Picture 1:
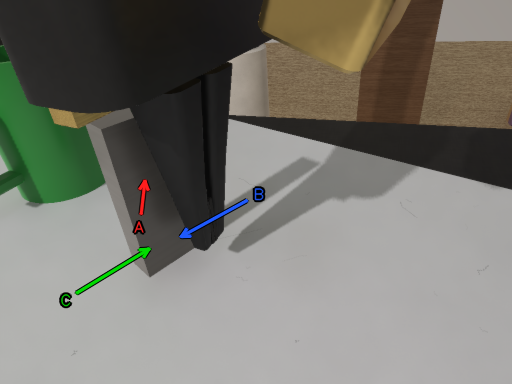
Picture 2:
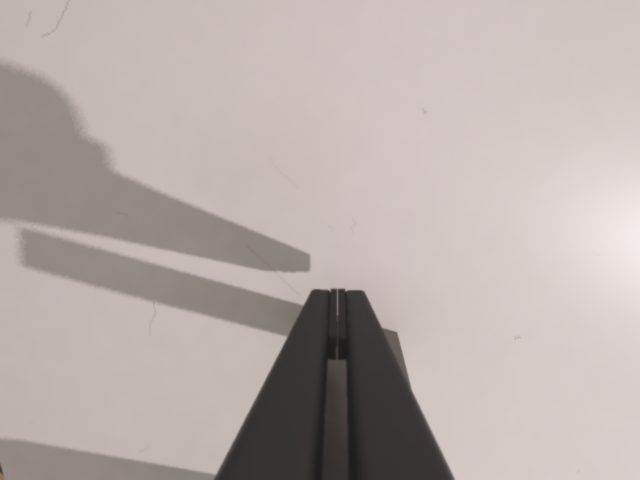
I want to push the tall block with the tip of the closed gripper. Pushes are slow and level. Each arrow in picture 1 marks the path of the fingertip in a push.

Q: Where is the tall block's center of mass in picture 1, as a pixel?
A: [150, 192]

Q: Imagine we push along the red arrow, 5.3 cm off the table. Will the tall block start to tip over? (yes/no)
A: yes
